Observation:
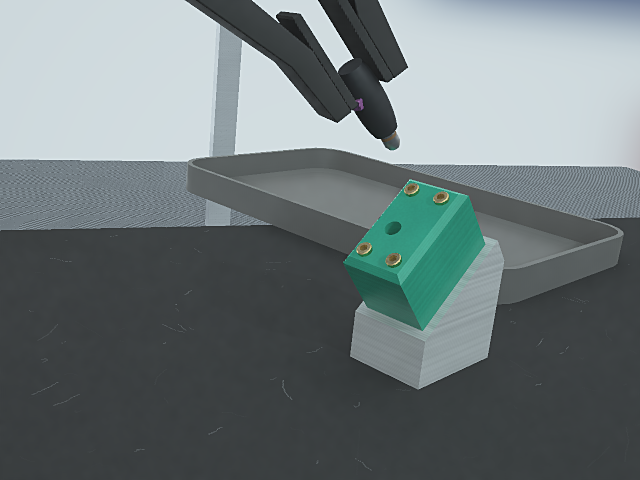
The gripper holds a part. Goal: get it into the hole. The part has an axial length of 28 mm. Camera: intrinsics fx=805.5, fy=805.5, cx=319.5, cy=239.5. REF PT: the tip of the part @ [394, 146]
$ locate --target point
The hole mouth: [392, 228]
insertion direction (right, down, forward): [0.36, 0.64, 0.68]
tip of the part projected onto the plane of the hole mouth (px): [420, 208]

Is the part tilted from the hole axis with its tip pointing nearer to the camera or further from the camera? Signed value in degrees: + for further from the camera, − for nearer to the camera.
-9

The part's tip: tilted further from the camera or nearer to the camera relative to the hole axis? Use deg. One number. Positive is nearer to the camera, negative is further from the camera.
9

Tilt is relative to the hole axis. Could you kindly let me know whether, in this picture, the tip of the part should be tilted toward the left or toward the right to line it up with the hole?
The tip should be tilted toward the left.

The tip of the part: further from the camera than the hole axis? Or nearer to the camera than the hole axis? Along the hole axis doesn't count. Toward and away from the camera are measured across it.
further
